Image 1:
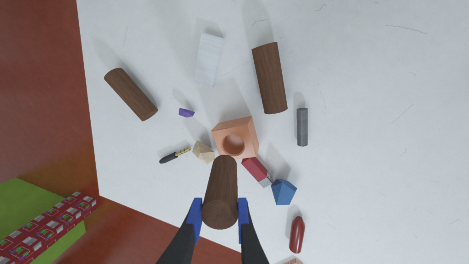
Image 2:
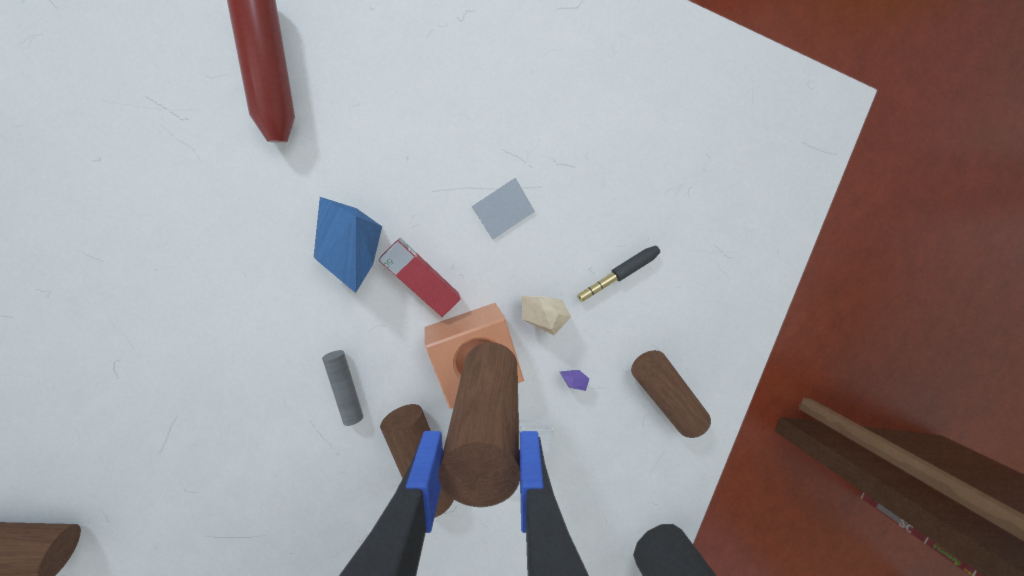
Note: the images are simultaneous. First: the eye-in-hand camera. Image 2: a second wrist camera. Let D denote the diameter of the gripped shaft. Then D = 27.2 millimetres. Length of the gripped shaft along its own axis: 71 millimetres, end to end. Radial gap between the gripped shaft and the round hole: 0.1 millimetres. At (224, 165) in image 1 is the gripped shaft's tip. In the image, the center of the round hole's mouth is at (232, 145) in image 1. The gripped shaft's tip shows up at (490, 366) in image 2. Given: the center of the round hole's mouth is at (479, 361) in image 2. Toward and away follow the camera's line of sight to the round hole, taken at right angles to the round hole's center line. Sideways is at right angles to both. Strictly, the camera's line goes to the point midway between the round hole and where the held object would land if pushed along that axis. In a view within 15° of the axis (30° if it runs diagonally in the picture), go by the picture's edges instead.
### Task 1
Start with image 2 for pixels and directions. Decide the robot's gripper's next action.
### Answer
Tilt the gripped shaft's tail end 13° right, pivoting on its tip. Shift the gripped shaft 5.0 mm left and 10.1 mm away from the camera. Then guide it straight in.
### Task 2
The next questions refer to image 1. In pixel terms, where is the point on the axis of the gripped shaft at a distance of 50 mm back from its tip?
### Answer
(221, 195)
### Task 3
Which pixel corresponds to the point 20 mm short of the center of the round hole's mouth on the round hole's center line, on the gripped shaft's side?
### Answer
(228, 153)
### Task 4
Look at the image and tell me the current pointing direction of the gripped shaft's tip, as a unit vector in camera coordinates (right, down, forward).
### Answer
[0.00, -0.32, 0.95]
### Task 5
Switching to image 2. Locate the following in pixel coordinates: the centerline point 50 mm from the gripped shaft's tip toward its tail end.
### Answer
(483, 433)
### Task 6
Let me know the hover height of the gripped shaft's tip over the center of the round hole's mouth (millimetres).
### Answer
29.2 mm
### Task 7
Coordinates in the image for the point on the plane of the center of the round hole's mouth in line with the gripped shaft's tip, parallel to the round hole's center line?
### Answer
(482, 343)
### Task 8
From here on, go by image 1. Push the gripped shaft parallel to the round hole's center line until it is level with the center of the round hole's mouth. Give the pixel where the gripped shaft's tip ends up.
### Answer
(231, 153)
